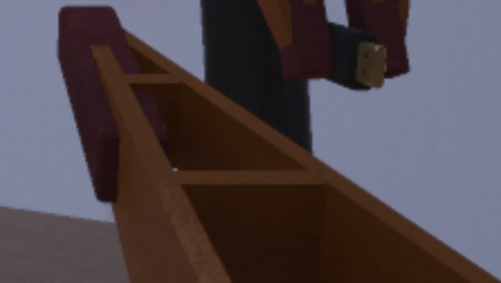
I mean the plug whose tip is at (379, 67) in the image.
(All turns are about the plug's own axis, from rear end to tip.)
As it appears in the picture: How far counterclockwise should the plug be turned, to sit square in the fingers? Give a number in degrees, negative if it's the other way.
6
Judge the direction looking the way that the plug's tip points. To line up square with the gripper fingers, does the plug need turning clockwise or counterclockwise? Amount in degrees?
Clockwise, 6 degrees
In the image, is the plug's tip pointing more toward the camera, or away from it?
Toward
